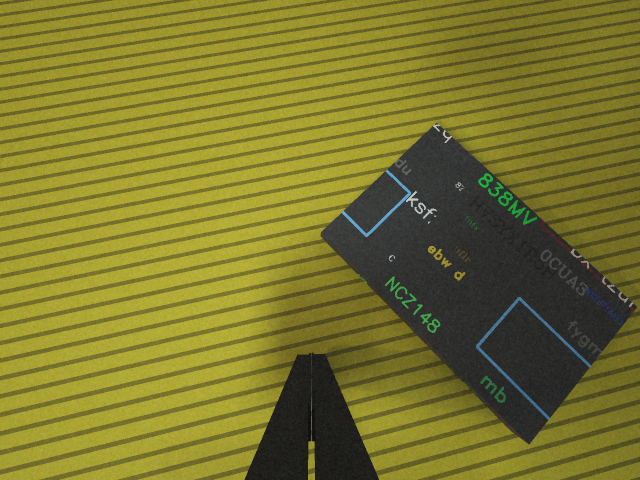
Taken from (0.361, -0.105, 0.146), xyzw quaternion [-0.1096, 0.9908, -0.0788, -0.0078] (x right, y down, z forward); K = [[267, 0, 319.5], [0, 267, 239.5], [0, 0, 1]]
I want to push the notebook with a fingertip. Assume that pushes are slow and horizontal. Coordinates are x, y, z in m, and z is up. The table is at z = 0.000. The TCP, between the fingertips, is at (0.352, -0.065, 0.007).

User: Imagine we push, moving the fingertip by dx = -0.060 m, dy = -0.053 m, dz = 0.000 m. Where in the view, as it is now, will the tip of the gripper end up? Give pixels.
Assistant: (446, 287)

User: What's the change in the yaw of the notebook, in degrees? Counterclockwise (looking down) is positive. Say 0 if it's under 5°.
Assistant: 0

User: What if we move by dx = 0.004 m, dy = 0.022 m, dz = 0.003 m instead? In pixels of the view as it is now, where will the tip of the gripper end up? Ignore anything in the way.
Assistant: (292, 415)
